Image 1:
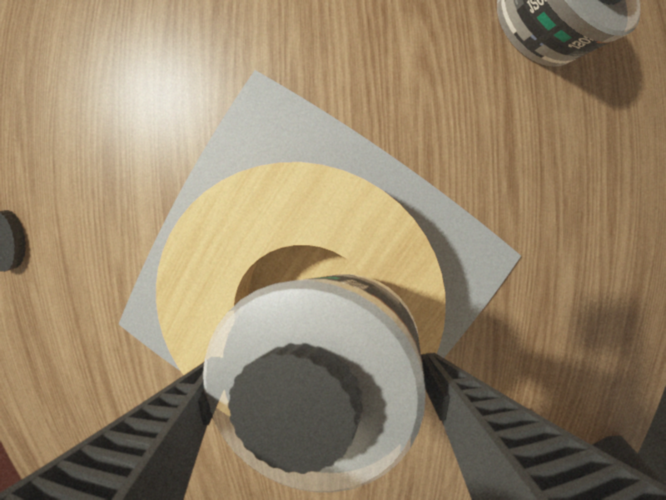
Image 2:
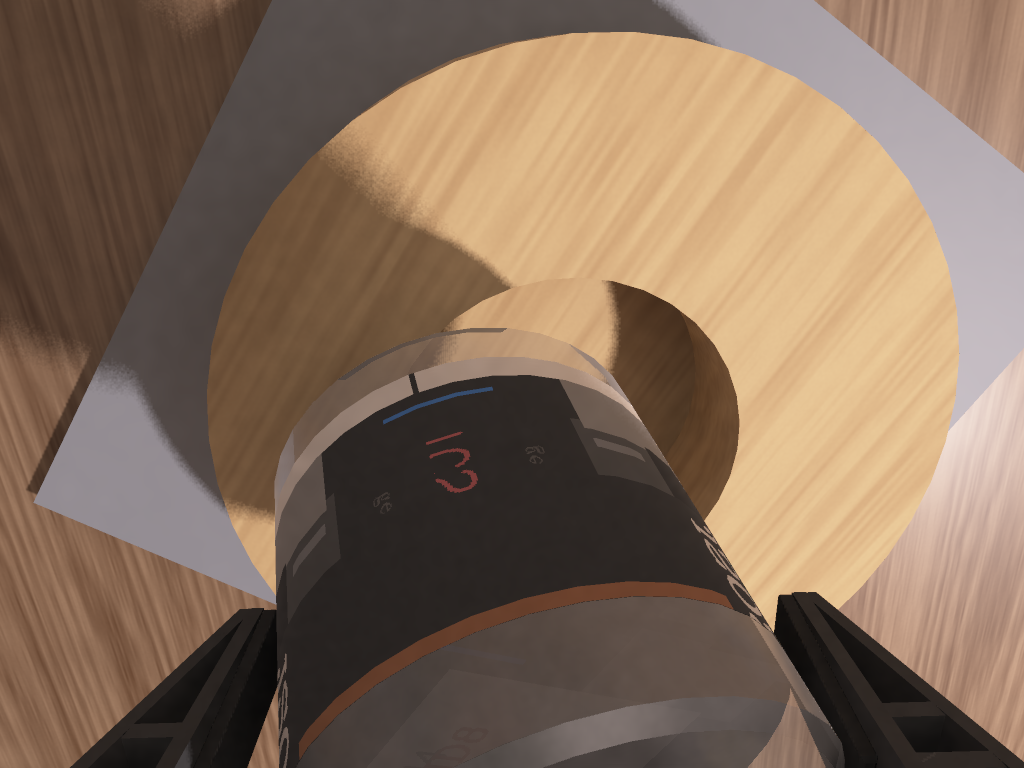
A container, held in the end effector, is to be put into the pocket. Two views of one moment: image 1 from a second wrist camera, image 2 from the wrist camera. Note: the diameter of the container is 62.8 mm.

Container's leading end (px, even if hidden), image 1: (346, 345)
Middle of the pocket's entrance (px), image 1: (303, 316)
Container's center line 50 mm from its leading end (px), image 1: (318, 380)
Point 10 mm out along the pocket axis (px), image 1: (301, 324)
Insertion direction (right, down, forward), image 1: [0.05, -0.19, 0.98]
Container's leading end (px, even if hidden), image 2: (462, 476)
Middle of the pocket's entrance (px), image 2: (566, 449)
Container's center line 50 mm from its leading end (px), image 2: (543, 745)
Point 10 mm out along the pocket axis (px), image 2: (574, 474)
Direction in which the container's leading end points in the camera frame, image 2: [-0.25, -0.57, 0.78]
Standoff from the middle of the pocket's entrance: 18 mm
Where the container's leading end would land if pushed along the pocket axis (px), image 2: (460, 429)
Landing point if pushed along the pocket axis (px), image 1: (347, 328)

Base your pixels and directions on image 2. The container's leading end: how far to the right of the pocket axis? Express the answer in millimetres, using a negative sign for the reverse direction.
-20

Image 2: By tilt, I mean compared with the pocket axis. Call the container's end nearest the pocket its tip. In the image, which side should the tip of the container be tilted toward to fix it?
Right

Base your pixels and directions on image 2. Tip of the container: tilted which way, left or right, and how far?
8° to the left

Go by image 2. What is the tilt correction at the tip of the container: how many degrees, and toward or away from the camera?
14° away from the camera

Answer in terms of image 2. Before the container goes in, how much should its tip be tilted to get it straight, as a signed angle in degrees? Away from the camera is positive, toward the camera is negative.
+14°

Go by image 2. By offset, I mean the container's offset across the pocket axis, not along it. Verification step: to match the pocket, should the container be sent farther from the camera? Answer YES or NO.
YES

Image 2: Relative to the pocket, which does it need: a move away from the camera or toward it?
away
